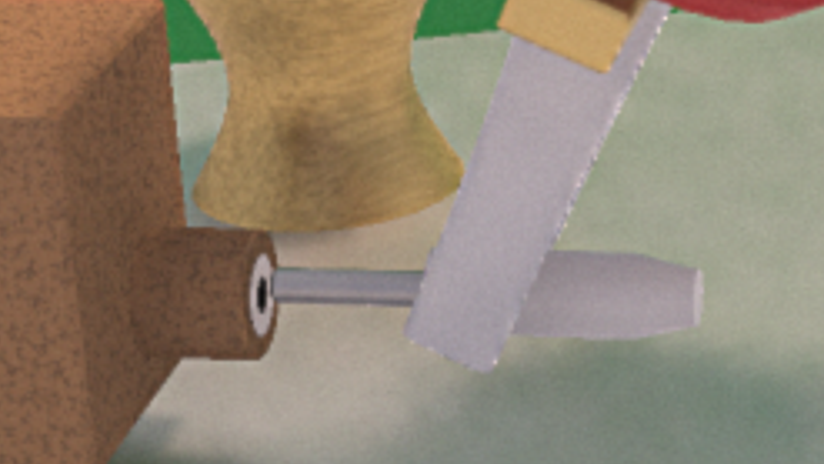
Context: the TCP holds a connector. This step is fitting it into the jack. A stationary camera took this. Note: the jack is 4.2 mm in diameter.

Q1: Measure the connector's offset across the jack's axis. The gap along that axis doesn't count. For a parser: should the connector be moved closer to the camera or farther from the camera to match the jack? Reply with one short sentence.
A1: It should be moved farther from the camera.
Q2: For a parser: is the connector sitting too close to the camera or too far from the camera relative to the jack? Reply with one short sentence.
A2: It is too close to the camera.
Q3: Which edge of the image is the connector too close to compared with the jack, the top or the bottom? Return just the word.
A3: top
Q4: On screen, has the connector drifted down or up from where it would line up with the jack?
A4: Up
